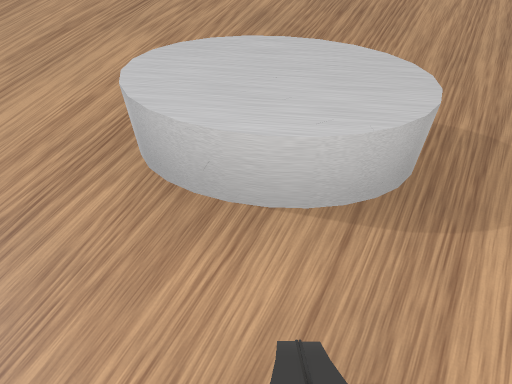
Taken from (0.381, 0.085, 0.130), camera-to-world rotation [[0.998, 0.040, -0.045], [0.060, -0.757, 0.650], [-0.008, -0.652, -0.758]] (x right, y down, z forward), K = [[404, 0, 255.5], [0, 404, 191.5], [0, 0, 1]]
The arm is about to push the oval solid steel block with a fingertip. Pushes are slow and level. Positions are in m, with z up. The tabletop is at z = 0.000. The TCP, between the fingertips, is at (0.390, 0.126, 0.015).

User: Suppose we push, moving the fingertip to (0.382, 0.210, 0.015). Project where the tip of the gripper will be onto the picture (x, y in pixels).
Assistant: (276, 145)

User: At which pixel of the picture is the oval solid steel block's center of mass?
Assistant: (275, 118)

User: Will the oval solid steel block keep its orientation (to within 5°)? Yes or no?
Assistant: Yes

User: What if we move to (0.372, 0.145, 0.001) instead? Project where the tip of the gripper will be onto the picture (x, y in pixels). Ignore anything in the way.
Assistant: (241, 307)
